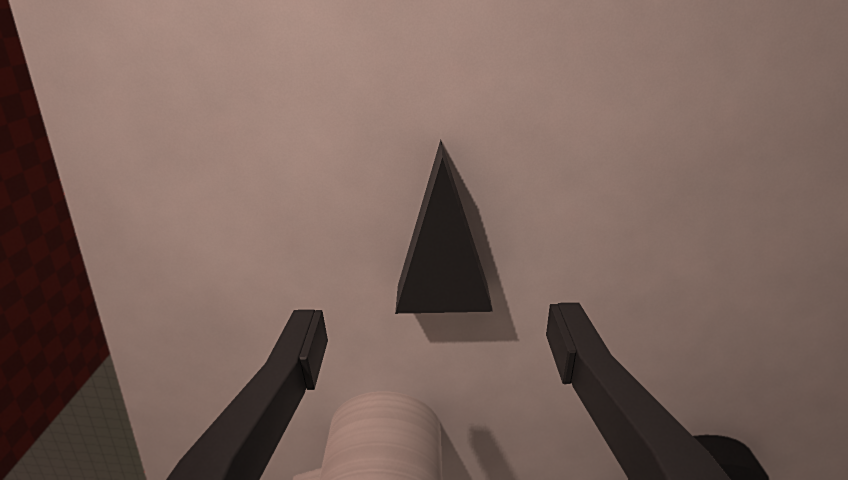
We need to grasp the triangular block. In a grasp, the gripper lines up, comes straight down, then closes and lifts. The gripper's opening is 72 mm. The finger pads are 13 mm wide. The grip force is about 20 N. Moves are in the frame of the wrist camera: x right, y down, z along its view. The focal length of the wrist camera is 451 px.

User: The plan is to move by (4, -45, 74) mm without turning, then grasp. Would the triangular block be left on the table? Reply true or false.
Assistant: false

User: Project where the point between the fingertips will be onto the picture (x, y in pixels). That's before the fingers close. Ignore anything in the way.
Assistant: (440, 202)

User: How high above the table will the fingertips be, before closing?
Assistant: 5 mm
